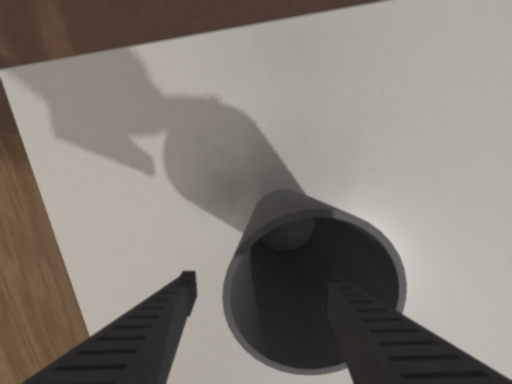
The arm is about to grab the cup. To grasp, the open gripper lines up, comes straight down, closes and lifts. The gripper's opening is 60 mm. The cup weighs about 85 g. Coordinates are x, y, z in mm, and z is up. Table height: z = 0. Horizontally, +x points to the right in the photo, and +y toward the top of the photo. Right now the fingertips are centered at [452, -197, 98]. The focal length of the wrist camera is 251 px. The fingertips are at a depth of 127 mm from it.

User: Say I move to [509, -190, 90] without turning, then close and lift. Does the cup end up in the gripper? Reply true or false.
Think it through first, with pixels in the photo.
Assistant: Open fingertips: [307, 260] and [419, 257]
Their height above the table: 90 mm
Way in: clear.
The fingers overlap it by 22 mm from their tips.
Width at the pads: 6 mm
Once gripped, the pads press on it about 5° from head-on.
Weight: about 85 g
Center of mass: [294, 245], 38 mm horizontally from the middle of where it's gripped
The pads can hold that.
Answer: true
